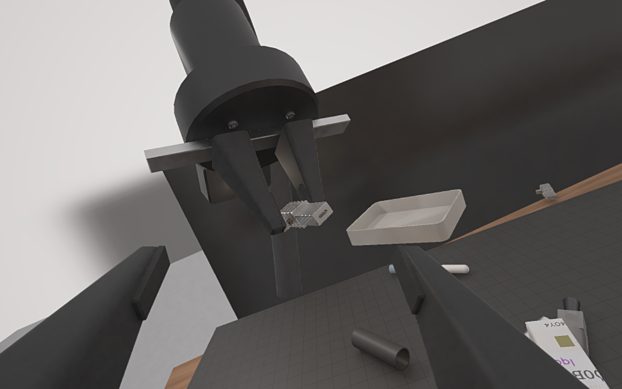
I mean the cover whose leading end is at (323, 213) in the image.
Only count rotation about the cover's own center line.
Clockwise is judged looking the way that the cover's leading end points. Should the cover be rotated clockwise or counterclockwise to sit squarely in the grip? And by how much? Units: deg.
counterclockwise, 23.6°
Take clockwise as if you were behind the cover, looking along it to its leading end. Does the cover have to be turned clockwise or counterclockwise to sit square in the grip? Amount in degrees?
counterclockwise, 23.6°
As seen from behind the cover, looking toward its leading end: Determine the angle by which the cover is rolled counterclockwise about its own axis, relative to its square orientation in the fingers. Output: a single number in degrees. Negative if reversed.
-23.6
